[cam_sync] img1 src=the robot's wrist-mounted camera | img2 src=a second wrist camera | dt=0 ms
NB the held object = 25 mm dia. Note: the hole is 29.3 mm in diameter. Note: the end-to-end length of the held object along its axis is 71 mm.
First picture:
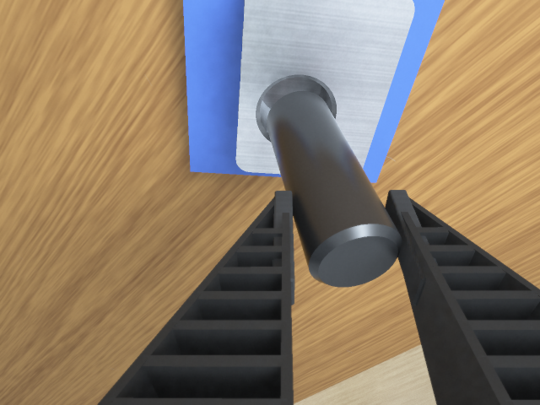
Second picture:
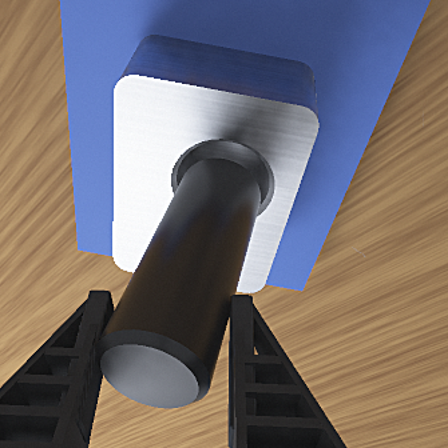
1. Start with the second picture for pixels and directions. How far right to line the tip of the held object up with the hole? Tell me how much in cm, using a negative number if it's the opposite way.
0.00

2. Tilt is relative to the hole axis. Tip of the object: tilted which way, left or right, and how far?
7° to the right

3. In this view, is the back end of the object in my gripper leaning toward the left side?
Yes

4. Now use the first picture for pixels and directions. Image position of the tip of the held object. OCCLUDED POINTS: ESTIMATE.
(297, 118)

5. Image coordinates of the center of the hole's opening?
(296, 114)

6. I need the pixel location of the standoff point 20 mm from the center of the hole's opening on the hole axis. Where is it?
(301, 140)

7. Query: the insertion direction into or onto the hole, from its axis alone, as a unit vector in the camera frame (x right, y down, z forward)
[-0.06, -0.65, 0.76]

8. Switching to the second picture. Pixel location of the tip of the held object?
(221, 191)

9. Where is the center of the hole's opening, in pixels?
(222, 186)

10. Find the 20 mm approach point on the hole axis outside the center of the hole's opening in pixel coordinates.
(215, 226)

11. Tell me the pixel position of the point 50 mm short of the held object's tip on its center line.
(177, 305)

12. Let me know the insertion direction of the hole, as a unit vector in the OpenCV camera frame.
[0.13, -0.72, 0.69]

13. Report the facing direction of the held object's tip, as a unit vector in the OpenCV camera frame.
[0.24, -0.67, 0.71]

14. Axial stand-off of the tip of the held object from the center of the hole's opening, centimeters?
0.30 cm

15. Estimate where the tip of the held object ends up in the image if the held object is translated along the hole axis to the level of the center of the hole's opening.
(222, 186)

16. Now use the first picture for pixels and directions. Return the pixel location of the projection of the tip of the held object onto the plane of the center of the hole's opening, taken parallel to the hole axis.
(296, 114)

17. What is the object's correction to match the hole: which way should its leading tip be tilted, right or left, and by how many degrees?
Right, 6 degrees

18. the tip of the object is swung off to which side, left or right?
left
